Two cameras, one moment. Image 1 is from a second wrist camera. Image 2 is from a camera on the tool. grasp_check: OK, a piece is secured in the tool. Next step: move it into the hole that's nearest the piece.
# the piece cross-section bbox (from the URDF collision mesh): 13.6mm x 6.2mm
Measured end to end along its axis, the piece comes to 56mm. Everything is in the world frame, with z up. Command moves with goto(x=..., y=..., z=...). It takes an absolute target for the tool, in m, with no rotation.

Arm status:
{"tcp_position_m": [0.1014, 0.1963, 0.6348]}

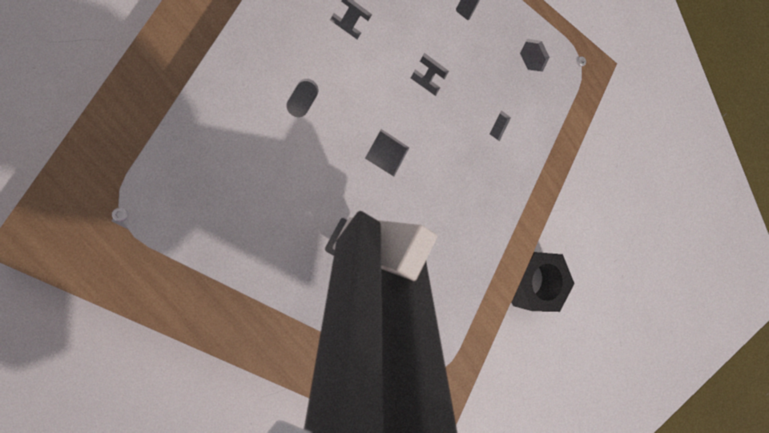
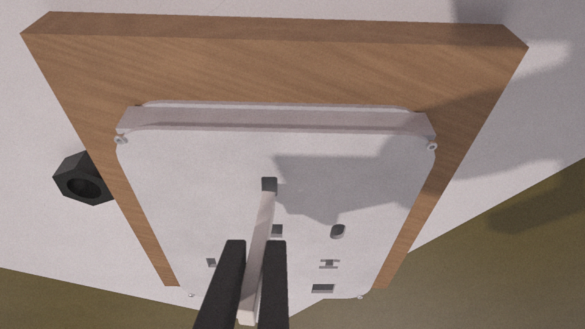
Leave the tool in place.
goto(x=0.1014, y=0.1963, z=0.6348)
